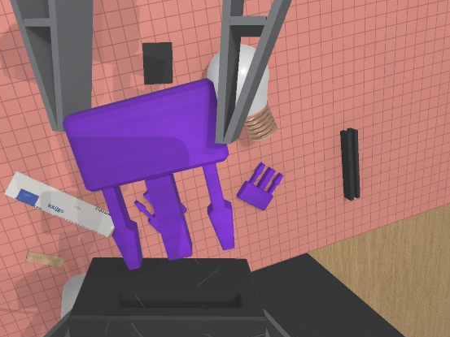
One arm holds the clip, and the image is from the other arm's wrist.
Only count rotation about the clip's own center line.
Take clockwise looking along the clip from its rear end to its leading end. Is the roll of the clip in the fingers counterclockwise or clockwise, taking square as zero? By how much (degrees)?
Counterclockwise, 15°
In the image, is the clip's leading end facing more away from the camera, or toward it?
Away
